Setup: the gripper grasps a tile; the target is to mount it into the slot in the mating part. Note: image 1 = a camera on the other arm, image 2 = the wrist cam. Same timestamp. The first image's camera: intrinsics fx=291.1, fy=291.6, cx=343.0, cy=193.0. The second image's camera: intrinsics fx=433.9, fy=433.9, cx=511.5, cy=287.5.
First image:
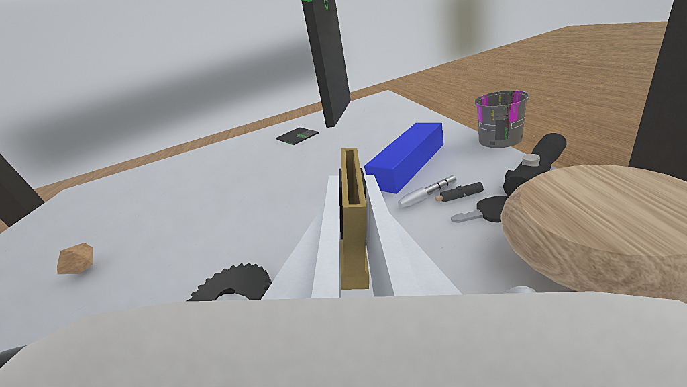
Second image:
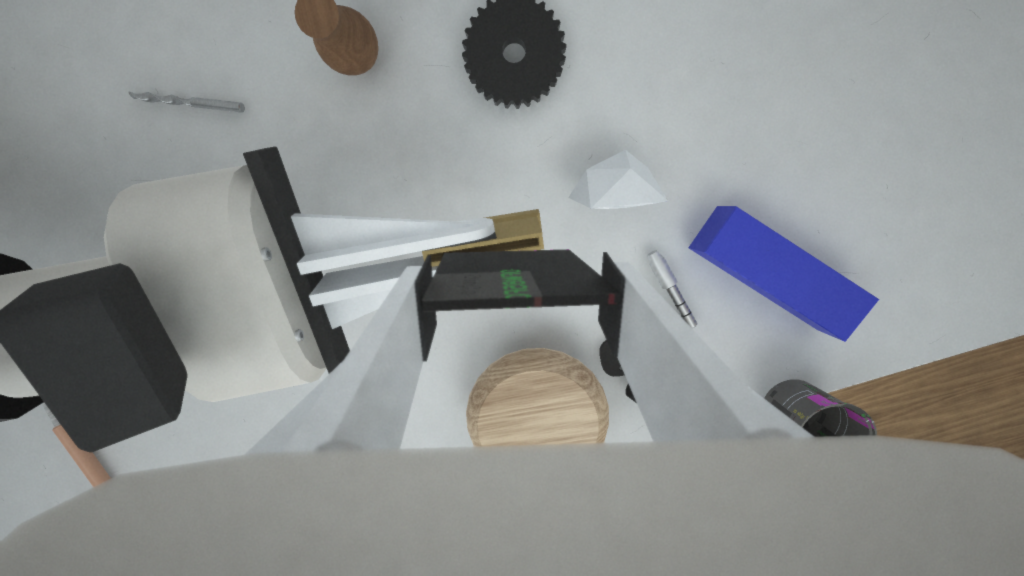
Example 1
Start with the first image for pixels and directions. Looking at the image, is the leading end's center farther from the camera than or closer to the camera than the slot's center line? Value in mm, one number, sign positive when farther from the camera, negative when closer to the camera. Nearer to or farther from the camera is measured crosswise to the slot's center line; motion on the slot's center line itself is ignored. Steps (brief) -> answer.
The first image: leading end at x=340, y=112, slot at x=351, y=171
The second image: leading end at x=507, y=254, slot at x=483, y=250
Let g be the gap along the axis, d the offset away from the first image's camera, and s the offset to the right in the first image
s ≈ -3.6 mm
In the first image it looks 22.0 mm out along the axis: 0.9 g + 0.43 d + 0.01 s = 22.0
In the second image it looks 8.8 mm across the axis (right is positive): 0.97 d + 0.26 s = 8.8
Solving: g = 19.7 mm, d = 10.0 mm
Answer: 10.0

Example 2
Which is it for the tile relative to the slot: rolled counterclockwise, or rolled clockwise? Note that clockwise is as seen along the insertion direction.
Clockwise

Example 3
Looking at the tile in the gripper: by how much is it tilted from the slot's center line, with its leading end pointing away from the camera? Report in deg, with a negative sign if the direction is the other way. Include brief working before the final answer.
If it were straight, the tile would be seen about 76° from end-on
It's seen about 80° from end-on
Its tail end leans 80 - 76 = 4° farther from the camera, so its leading end points closer to the camera
Answer: -4

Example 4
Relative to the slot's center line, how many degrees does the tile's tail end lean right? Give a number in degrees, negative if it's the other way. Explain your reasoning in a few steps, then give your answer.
Leading end at x=340, y=112
30 mm back along its center line: x=325, y=19
If it were straight, that would be at x=338, y=17
The difference has a component of 14.2 px left
At about 3.09 px/mm, that's 14.2 / 3.09 = 4.6 mm
Its tail end leans asin(4.6 / 30) = 9° that way, so its leading end points right
Answer: -9
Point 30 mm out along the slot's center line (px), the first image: x=351, y=87
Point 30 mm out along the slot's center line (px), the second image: x=480, y=278
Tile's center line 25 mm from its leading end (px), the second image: x=512, y=268
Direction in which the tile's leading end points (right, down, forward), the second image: [-0.07, -0.25, 0.97]
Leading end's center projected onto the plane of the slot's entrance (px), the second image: x=506, y=238
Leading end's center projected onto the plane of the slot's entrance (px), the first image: x=341, y=161

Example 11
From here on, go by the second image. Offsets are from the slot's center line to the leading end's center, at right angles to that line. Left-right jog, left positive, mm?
9.3 mm
